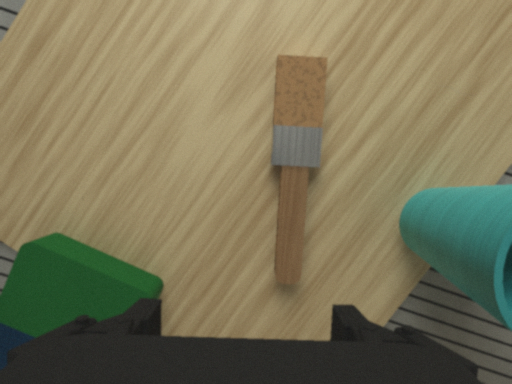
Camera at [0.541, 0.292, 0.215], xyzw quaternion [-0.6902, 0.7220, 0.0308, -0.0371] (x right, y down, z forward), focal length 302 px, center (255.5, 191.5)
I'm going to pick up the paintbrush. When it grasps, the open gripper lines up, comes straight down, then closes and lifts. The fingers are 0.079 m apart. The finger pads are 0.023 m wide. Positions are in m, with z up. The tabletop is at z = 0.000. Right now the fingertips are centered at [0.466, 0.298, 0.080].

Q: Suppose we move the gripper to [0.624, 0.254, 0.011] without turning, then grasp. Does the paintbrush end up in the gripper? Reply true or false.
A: false

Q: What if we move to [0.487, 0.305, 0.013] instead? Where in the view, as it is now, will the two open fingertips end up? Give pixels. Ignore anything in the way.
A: [178, 241] and [294, 245]

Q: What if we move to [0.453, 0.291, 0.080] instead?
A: [178, 346] and [345, 351]

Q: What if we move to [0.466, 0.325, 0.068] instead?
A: [116, 311] and [272, 316]

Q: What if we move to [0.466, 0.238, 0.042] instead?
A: [282, 283] and [414, 287]
